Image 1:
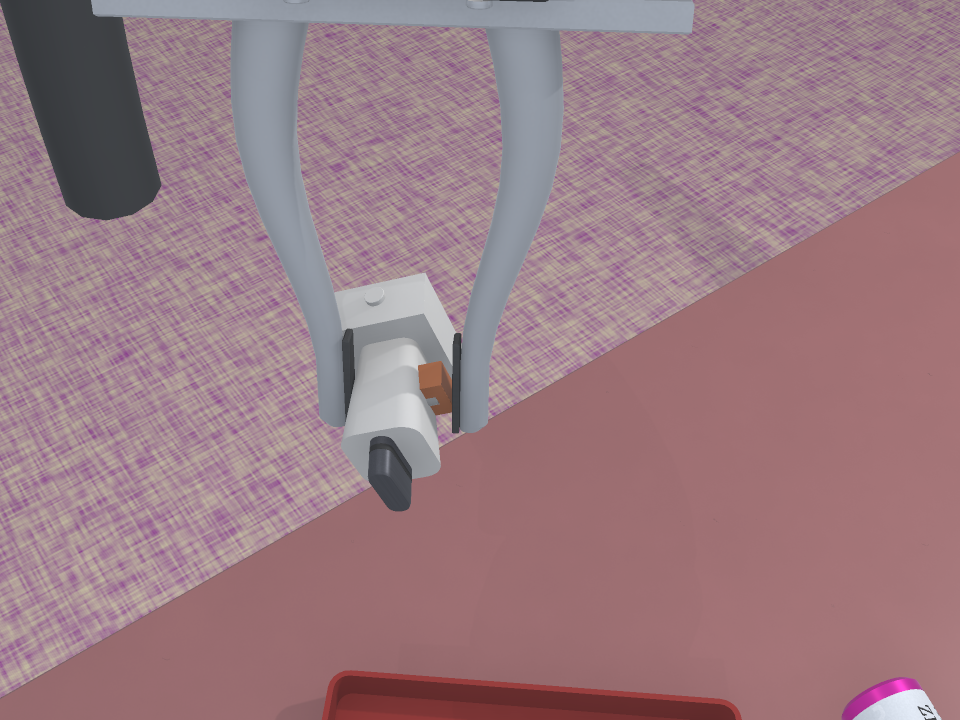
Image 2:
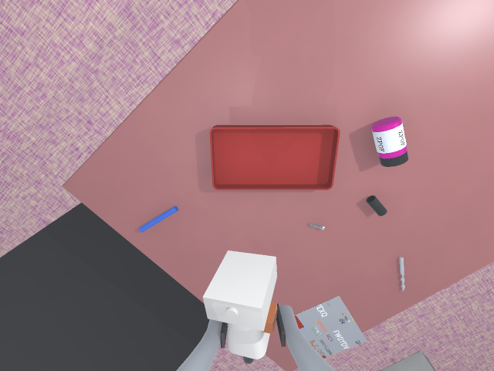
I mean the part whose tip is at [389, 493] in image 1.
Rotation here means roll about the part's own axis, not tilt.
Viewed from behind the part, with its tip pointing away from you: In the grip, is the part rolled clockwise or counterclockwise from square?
Clockwise
